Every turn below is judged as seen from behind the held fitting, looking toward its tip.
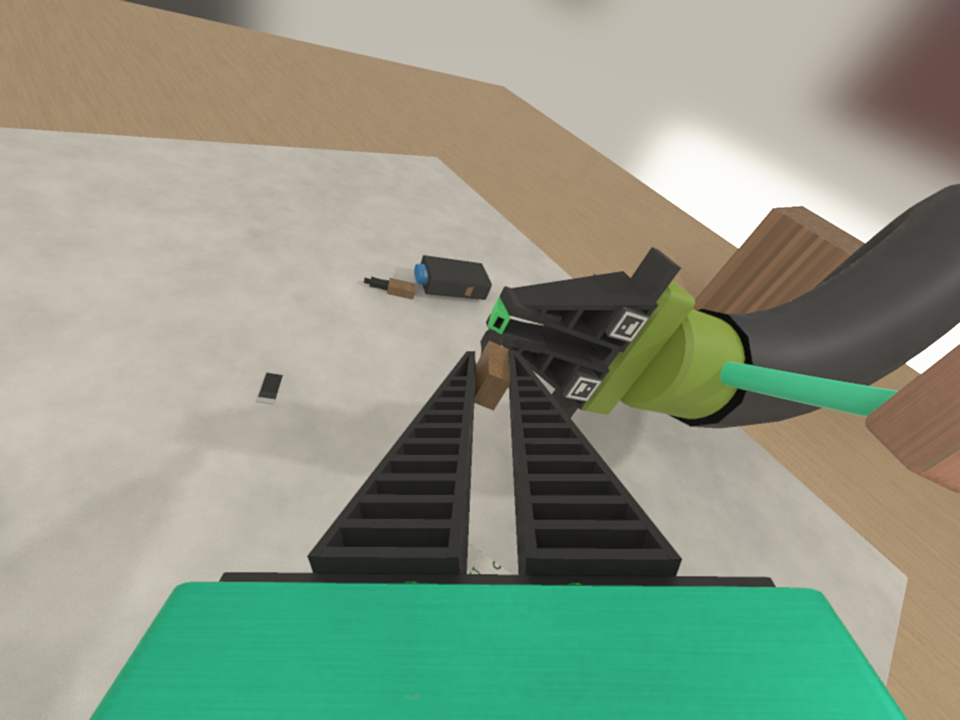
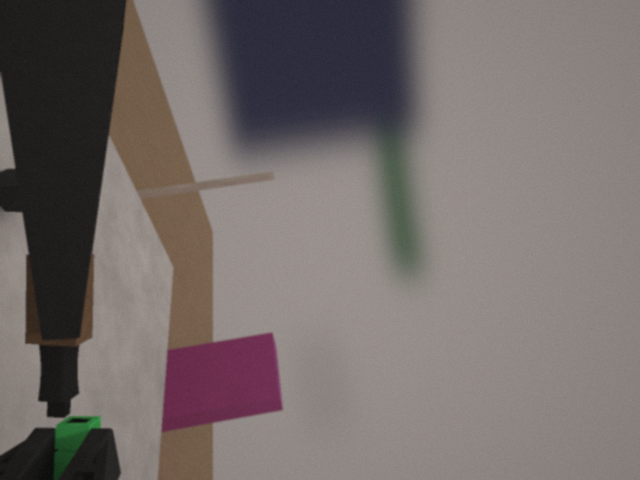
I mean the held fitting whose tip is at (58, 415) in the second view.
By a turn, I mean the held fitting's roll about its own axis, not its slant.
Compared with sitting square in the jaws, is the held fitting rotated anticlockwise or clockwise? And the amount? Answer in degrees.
clockwise, 26.4°
